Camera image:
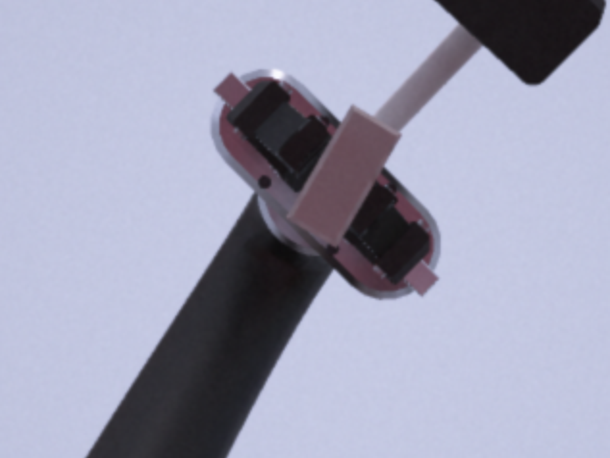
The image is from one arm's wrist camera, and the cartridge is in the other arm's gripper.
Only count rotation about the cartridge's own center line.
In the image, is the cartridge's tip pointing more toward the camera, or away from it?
toward

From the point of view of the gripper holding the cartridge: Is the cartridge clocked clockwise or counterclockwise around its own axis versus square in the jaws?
clockwise

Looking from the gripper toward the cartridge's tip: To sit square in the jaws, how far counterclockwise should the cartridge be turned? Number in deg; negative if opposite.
14
